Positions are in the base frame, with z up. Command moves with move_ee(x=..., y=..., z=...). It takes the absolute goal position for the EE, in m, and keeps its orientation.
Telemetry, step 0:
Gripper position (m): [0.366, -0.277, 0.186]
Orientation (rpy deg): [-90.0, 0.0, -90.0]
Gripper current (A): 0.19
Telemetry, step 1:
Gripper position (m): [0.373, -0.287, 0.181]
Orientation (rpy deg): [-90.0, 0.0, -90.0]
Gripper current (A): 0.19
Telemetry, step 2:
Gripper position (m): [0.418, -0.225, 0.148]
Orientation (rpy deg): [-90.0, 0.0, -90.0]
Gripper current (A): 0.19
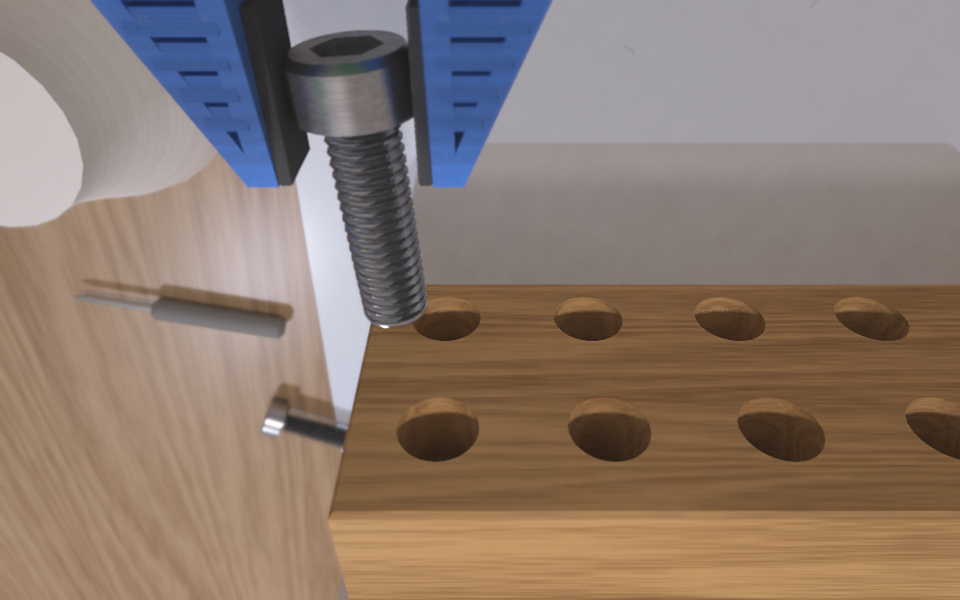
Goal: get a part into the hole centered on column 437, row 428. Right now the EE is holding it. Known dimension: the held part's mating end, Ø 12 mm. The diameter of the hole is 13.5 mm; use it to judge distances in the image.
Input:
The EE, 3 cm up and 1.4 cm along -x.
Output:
move_ee(x=0.404, y=-0.225, z=0.178)
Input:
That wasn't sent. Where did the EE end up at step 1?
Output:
[0.373, -0.287, 0.181]
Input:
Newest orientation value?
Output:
[-90.0, 0.0, -90.0]
